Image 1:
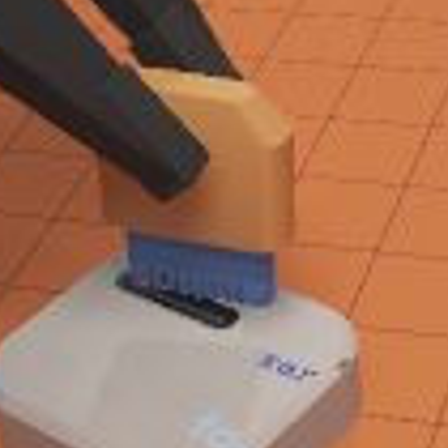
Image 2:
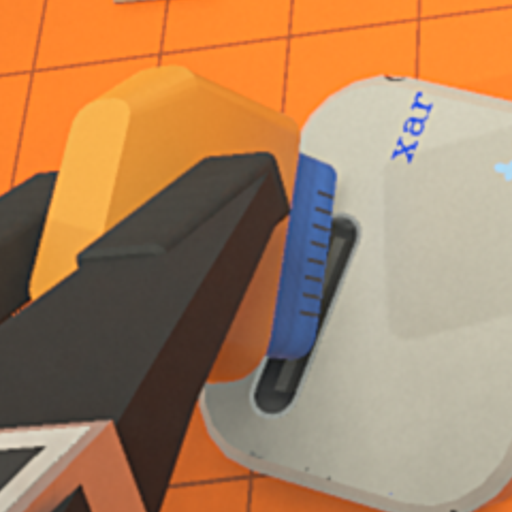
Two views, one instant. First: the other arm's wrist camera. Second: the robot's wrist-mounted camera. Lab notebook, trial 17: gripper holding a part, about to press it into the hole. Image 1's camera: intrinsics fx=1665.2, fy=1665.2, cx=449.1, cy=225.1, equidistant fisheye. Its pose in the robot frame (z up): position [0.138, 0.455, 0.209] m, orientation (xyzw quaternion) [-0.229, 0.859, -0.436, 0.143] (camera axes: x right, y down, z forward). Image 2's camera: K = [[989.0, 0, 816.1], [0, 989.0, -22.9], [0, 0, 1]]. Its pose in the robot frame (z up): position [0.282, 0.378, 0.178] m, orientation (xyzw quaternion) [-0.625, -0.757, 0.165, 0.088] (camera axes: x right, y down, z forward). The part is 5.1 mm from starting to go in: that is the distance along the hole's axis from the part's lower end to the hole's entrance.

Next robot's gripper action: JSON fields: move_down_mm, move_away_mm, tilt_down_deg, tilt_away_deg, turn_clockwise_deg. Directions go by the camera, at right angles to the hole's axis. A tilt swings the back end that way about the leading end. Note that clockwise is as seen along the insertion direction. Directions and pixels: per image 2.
{"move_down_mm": 6.6, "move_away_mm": 1.2, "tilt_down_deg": 3, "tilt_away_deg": -4, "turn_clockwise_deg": 18}
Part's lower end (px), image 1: (202, 287)
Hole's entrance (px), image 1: (176, 298)
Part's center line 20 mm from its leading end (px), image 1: (195, 179)
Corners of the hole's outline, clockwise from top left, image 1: (109, 284), (131, 266), (246, 313), (223, 332)
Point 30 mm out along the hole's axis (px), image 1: (148, 142)
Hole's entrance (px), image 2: (307, 312)
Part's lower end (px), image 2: (309, 257)
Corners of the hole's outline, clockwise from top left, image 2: (326, 213), (363, 223), (286, 418), (247, 406)
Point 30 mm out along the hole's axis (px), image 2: (146, 299)
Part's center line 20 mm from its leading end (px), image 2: (201, 229)
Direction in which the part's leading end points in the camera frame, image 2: [0.13, 0.41, 0.90]
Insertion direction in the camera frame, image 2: [0.07, 0.36, 0.93]
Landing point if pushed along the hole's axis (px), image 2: (330, 261)
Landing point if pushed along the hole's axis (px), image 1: (206, 312)
